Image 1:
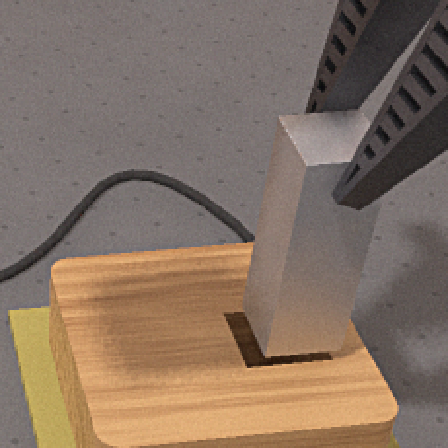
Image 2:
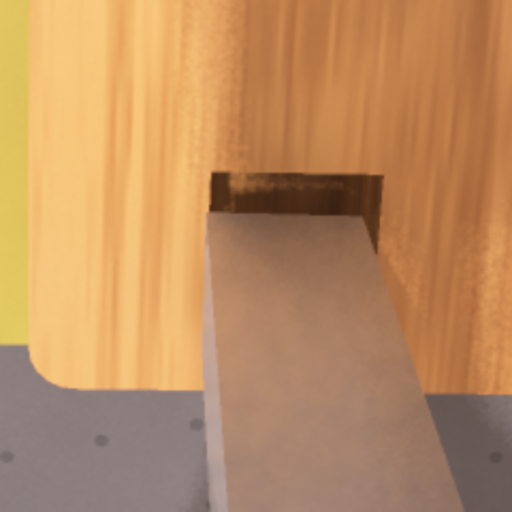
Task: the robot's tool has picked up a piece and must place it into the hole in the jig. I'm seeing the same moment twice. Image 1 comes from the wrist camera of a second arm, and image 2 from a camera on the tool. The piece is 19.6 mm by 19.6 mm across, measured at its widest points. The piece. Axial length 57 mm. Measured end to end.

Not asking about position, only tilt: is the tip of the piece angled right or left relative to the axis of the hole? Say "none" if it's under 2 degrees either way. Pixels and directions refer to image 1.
none
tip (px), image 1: [290, 328]
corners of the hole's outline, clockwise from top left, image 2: [211, 171], [383, 174], [370, 327], [204, 325]
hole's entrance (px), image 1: [276, 335]
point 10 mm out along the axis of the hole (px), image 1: [282, 305]
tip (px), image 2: [280, 283]
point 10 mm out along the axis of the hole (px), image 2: [304, 293]
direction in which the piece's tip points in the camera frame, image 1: [0.00, 0.71, 0.71]
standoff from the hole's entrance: 3.9 mm
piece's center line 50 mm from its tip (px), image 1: [329, 161]

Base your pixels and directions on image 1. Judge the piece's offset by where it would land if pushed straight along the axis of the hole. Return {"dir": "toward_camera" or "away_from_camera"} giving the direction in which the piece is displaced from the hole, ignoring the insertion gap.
{"dir": "toward_camera"}

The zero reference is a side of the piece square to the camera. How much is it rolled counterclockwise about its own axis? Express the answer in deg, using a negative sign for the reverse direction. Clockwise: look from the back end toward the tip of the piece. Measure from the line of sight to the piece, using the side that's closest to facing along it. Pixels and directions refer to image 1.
26.5
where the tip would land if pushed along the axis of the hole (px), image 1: [287, 340]

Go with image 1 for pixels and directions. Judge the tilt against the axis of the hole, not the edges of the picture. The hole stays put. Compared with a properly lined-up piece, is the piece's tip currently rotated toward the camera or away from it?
The tip is rotated 2.2° away from the camera.

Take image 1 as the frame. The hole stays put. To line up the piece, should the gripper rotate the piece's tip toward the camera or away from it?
Rotate the tip 2.2° toward the camera.

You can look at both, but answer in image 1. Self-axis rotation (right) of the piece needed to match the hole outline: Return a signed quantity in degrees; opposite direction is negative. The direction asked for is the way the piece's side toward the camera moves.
-0.6
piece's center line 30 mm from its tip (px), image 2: [308, 440]
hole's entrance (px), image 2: [292, 251]
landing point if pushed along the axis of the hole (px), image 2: [276, 267]

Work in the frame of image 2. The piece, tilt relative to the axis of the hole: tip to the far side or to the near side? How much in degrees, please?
far side, 0.7 degrees

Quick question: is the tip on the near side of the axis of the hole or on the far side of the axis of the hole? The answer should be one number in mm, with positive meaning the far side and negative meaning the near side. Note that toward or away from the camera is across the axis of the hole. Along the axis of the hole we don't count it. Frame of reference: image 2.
1.7

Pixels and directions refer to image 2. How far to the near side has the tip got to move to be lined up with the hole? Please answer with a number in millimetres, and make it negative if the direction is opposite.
1.7
